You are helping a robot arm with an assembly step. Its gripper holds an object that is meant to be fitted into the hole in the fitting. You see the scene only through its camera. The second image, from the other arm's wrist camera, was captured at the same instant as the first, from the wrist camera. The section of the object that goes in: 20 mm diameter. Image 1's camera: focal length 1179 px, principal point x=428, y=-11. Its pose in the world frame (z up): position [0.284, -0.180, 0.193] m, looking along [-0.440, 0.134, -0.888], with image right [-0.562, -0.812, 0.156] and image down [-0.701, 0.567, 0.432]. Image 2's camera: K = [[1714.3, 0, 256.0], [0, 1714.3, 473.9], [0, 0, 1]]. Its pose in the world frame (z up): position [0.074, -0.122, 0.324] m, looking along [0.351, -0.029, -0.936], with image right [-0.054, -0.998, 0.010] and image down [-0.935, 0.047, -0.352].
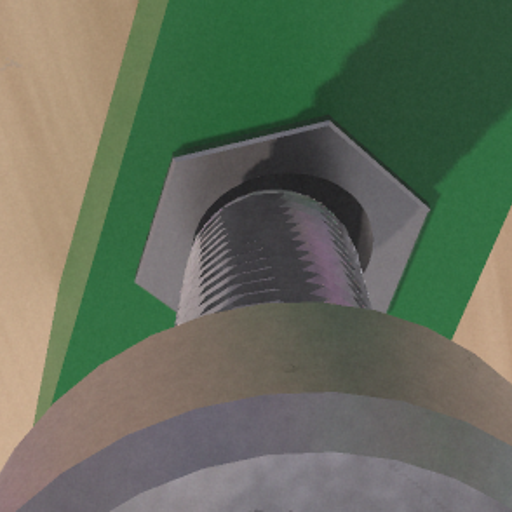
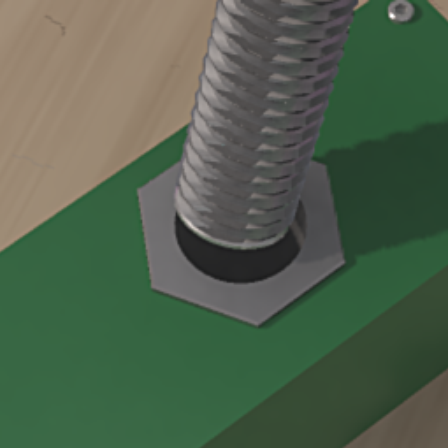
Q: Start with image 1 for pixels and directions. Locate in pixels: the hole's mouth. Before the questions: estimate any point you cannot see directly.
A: x=283, y=247

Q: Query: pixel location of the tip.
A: x=272, y=268

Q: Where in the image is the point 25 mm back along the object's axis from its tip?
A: x=275, y=346

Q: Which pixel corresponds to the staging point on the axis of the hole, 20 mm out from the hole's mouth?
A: x=292, y=367

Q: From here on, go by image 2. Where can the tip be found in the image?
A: x=232, y=209

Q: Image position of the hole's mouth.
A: x=240, y=224

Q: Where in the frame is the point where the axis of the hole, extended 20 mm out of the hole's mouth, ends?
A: x=241, y=159

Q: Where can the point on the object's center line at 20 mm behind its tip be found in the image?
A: x=258, y=111

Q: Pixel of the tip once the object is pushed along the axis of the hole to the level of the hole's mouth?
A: x=232, y=220

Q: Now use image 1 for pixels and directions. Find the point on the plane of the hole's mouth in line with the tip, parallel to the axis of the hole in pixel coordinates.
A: x=271, y=249

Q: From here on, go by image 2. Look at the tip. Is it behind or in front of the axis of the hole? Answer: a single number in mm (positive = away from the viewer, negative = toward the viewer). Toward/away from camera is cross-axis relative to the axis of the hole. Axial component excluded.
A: 0.7

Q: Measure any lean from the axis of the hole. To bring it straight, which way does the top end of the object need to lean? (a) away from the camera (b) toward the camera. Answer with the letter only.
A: b

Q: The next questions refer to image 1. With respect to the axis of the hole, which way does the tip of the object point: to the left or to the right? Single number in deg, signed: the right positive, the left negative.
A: 0.1

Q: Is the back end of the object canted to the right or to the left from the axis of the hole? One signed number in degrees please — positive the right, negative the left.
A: -0.1
